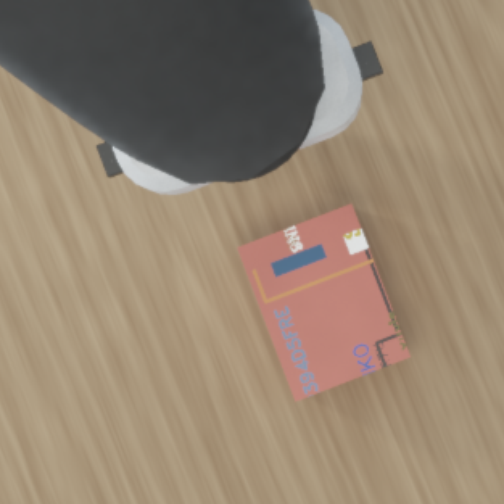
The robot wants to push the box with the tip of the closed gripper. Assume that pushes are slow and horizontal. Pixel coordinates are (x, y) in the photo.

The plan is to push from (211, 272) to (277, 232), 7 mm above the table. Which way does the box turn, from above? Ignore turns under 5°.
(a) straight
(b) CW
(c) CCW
b
